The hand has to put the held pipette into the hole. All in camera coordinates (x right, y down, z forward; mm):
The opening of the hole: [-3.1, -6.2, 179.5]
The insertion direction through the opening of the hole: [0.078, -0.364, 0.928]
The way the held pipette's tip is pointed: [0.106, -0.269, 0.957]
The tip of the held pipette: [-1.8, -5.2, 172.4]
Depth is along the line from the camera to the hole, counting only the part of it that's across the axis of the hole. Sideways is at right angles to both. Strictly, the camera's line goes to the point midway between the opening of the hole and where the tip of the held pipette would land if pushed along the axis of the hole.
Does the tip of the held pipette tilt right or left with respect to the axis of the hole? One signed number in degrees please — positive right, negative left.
3

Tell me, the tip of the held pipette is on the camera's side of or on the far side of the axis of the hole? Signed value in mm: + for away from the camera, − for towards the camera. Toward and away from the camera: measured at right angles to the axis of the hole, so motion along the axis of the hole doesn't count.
-2.1

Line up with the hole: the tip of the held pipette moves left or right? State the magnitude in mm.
left, 1.3 mm
